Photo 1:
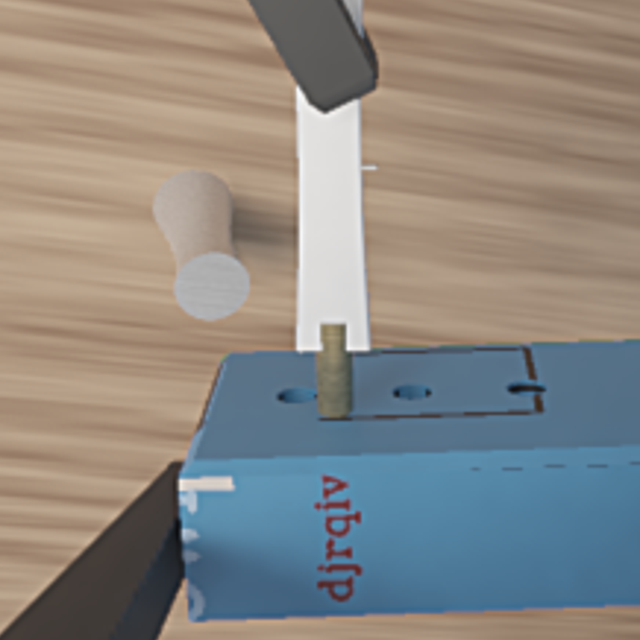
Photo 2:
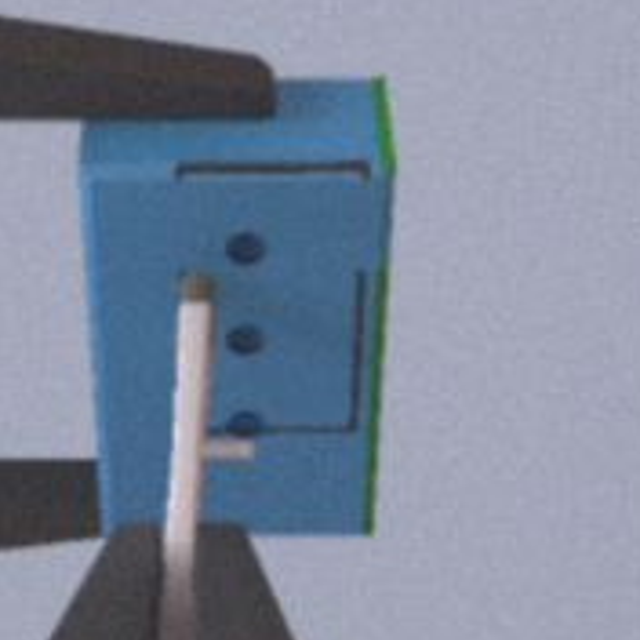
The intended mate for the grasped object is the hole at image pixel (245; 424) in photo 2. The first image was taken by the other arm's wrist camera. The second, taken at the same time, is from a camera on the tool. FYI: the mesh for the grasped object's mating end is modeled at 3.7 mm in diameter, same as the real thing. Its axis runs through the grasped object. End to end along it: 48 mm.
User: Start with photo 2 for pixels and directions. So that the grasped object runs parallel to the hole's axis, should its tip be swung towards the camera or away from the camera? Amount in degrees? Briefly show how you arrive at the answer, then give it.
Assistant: If it were straight, the grasped object would be seen about 39° from end-on
It's seen about 41° from end-on
Its rear end leans 41 - 39 = 2° away from the camera, so its tip points towards the camera
Answer: away, 2°
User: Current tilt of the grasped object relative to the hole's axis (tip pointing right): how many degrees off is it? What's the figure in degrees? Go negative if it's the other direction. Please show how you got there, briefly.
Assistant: Tip at [199, 284]
30 mm back along its center line: [184, 511]
If it were straight, that would be at [195, 506]
The difference has a component of 11.3 px left
At about 11.59 px/mm, that's 11.3 / 11.59 = 1.0 mm
Its rear end leans asin(1.0 / 30) = 2° that way, so its tip points right
Answer: 2
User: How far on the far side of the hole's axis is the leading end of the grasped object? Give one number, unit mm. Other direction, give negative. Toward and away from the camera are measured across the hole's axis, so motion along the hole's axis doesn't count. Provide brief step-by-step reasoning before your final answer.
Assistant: Photo 2: tip at [199, 284], hole at [245, 424]
Photo 1: tip at [335, 410], hole at [526, 387]
Let g be the gap along the axis, d the offset away from photo 2's camera, and s the offset to the right in photo 2
s ≈ -4.8 mm
In photo 2 it looks -14.0 mm out along the axis: 0.69 g + 0.72 d + 0.01 s = -14.0
In photo 1 it looks -19.1 mm across the axis (right is positive): 1.0 d - 0.07 s = -19.1
Solving: g = 0.1 mm, d = -19.4 mm
Answer: -19.4
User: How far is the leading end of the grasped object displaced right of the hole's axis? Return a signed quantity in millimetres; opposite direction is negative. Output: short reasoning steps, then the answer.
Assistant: Tip at [199, 284], hole at [245, 424]
Gap along the axis ≈ 0.2 mm
Pushed straight in, it lands at [199, 282]
Its miss has a component of 46.4 px left
Scale that way ≈ 9.7 px/mm
Offset = 46.4 / 9.7 = 4.8 mm
Answer: -4.8
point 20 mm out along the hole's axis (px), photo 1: [524, 202]
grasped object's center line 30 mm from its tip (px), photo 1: [329, 119]
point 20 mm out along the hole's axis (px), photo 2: [248, 568]
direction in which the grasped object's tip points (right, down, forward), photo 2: [0.04, -0.61, 0.79]
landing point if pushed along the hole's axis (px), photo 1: [335, 412]
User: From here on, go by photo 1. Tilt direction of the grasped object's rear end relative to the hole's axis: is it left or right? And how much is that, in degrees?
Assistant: right, 1°
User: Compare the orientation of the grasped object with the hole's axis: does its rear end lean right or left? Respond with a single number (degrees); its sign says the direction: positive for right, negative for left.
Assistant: 1
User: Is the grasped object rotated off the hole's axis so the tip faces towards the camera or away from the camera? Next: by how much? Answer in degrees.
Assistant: away, 2°
